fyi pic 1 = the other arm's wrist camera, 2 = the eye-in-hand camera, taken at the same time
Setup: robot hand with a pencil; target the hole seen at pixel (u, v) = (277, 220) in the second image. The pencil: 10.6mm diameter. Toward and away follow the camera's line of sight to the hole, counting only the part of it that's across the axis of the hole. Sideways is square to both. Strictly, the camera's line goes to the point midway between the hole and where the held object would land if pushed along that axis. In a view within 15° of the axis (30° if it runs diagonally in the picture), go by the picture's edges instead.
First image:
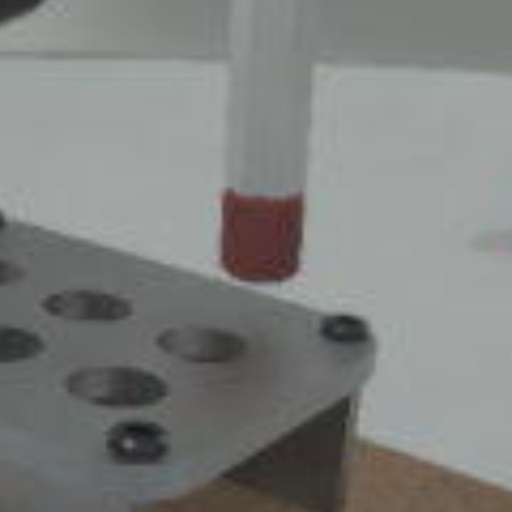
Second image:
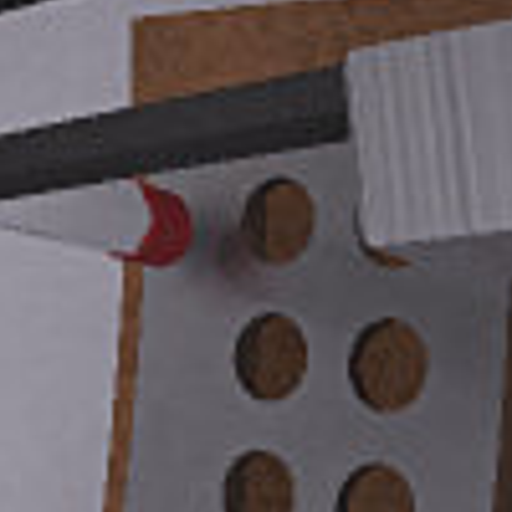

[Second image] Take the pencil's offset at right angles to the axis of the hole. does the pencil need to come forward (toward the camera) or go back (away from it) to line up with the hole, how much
forward, 14.4 mm
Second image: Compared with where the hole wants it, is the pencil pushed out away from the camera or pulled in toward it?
Pushed out
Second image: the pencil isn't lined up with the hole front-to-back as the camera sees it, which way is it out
back, away from the camera
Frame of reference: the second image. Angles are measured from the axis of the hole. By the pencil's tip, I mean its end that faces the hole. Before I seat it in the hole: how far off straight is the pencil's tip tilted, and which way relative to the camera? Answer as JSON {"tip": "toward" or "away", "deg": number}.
{"tip": "away", "deg": 2}
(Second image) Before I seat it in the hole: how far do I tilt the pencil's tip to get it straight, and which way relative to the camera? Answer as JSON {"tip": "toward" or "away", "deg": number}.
{"tip": "toward", "deg": 2}
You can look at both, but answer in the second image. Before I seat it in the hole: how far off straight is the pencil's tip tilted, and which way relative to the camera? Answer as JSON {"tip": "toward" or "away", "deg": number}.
{"tip": "away", "deg": 2}
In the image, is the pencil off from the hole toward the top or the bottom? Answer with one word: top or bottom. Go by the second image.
bottom
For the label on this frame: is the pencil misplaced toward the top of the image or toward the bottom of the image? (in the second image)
Bottom
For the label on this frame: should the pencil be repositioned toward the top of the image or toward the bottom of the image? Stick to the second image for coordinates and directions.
Top
